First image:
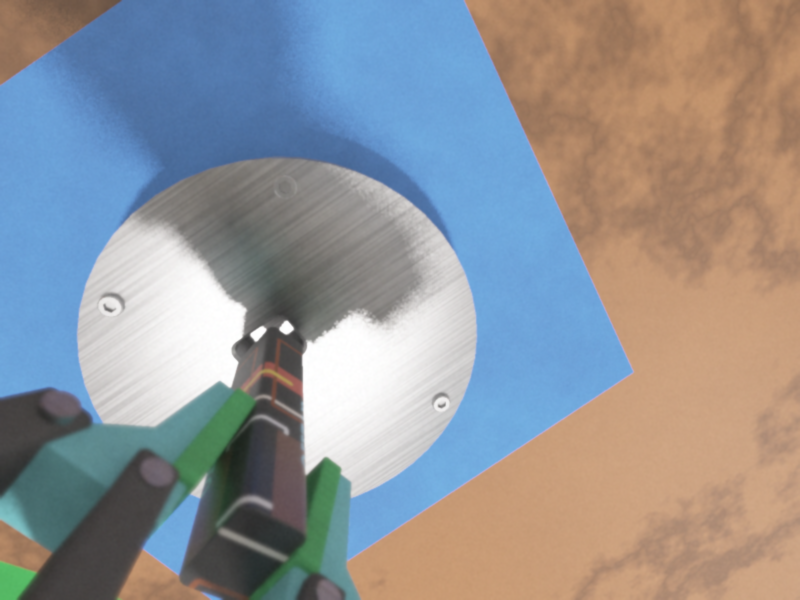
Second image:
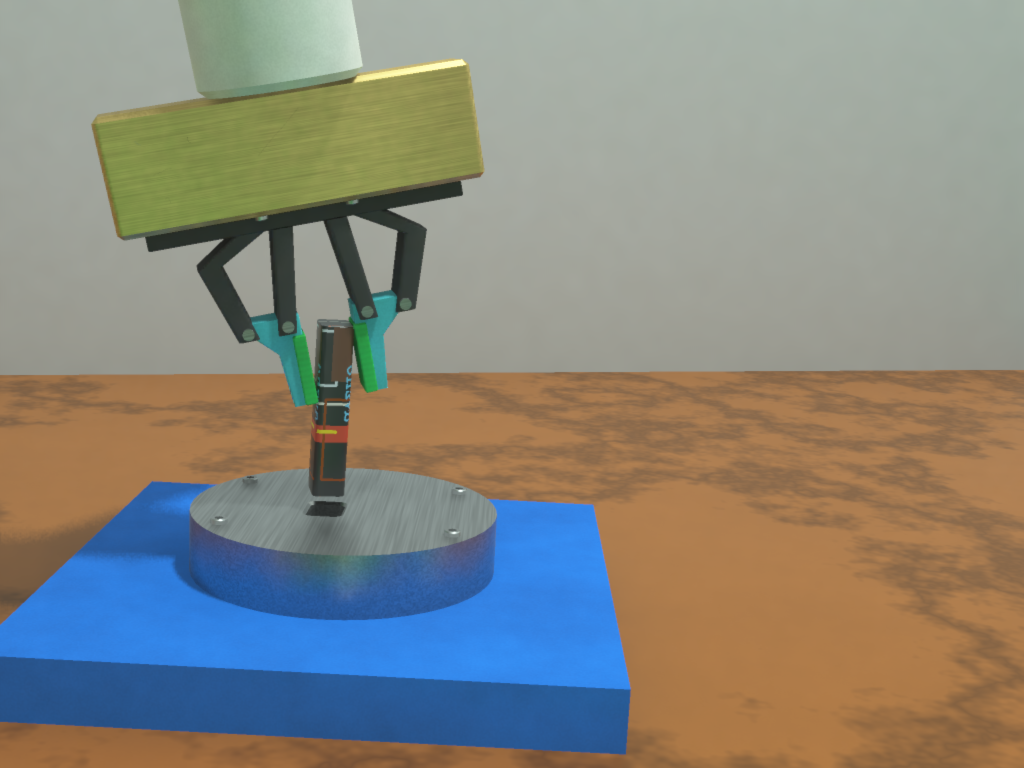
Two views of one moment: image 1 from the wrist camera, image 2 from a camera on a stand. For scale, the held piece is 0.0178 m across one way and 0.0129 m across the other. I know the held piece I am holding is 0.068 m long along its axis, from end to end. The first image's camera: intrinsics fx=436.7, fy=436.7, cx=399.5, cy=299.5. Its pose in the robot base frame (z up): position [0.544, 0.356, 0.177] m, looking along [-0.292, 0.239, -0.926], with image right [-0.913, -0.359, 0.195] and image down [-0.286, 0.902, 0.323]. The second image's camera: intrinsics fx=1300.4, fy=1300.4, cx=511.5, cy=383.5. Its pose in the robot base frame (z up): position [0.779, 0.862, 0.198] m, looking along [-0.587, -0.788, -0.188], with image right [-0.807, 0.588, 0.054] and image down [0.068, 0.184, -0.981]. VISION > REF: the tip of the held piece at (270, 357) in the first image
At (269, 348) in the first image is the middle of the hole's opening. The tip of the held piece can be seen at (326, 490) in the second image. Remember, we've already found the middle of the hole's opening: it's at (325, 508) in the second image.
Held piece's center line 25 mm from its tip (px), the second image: (329, 429)
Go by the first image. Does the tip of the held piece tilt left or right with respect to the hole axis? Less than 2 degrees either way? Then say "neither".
neither
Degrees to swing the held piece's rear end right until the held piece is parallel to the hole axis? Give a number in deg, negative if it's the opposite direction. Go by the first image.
-1
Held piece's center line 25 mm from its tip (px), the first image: (264, 404)
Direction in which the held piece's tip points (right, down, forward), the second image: [-0.08, 0.98, 0.19]
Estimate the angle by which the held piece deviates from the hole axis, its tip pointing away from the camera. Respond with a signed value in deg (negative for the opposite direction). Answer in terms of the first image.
-1
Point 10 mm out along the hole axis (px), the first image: (267, 363)
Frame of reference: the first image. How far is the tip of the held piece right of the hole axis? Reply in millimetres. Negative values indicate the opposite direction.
1
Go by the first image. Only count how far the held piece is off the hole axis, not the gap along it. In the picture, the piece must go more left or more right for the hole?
More left
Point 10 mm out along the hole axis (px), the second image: (326, 484)
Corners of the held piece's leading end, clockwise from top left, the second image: (307, 484), (339, 484), (345, 496), (312, 496)
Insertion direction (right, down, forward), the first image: [-0.20, -0.32, 0.93]
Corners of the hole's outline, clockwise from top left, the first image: (230, 349), (280, 315), (307, 348), (259, 380)
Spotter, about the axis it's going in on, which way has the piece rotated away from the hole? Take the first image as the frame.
Counterclockwise
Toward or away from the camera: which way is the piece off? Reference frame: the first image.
Toward the camera
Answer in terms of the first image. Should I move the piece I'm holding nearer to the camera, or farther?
I should move it farther.
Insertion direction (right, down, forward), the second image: [-0.05, 0.98, 0.19]
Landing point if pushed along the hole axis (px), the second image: (325, 508)
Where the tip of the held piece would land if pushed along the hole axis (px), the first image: (272, 346)
